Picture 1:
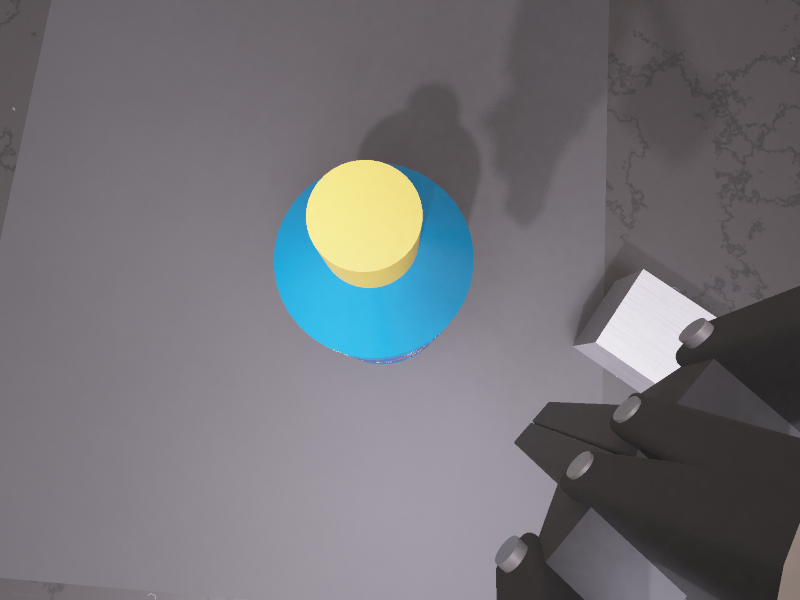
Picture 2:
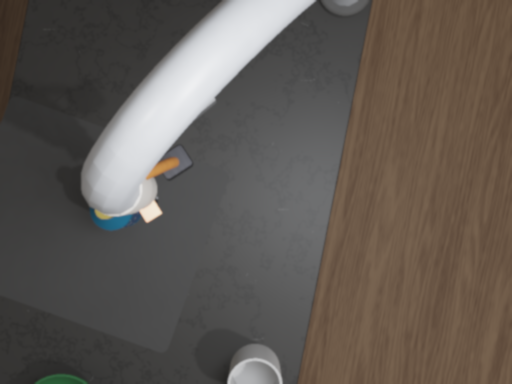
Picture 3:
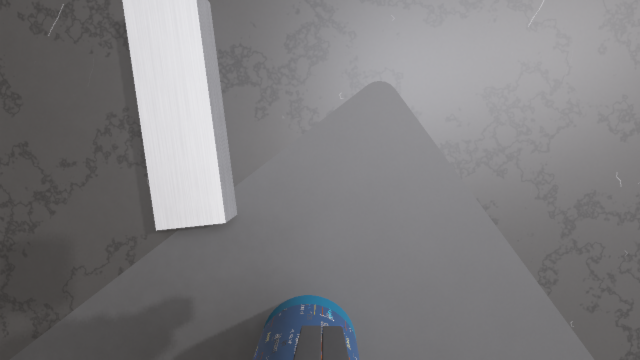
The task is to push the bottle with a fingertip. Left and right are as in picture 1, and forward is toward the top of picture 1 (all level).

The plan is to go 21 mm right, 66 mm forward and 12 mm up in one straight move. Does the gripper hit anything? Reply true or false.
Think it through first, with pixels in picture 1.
Path of the gripper's tip: (557, 445) to (654, 150)
Height above the table: 137 mm to 149 mm
Nothing is in the way.
Answer: false
